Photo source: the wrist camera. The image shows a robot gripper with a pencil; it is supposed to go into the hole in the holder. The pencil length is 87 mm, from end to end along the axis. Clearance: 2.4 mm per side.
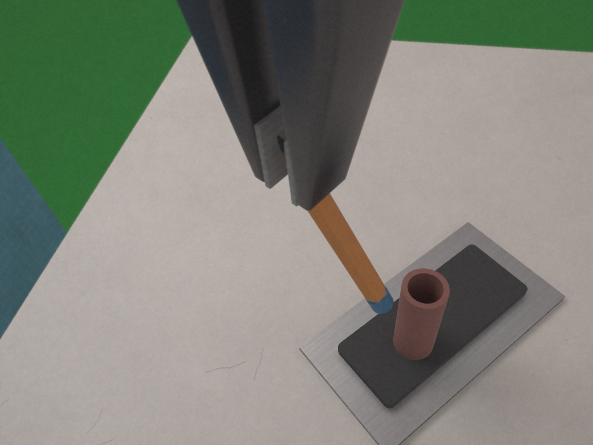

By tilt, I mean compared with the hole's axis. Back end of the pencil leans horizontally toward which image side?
Left
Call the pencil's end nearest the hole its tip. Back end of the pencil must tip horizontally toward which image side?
Right
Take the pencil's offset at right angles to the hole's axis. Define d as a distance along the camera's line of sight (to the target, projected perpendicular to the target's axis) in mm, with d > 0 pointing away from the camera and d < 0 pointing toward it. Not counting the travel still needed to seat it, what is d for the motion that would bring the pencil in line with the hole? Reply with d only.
12
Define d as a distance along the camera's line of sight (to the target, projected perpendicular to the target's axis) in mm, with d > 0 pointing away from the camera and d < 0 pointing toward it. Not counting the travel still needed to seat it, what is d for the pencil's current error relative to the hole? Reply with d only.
-12
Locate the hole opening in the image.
(425, 288)
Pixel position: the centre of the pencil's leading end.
(383, 304)
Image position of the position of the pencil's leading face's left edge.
(374, 304)
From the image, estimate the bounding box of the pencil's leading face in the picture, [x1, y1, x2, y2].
[374, 297, 391, 312]
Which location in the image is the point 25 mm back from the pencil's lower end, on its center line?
(359, 267)
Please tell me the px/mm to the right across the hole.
2.7
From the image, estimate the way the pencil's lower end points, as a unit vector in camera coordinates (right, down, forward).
[0.43, 0.61, 0.66]
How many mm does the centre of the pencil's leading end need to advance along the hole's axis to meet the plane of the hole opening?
1 mm
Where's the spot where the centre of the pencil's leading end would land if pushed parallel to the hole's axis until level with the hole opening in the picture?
(382, 306)
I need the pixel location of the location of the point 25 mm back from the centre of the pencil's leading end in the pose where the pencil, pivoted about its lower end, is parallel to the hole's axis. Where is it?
(387, 267)
